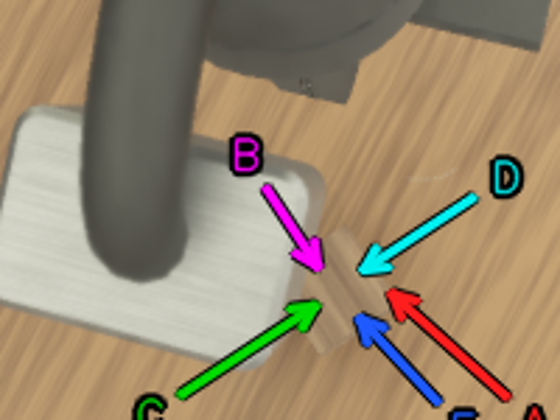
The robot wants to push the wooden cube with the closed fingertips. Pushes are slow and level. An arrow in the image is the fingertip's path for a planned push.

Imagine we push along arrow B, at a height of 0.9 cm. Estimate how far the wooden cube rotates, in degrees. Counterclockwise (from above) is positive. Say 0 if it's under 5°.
0
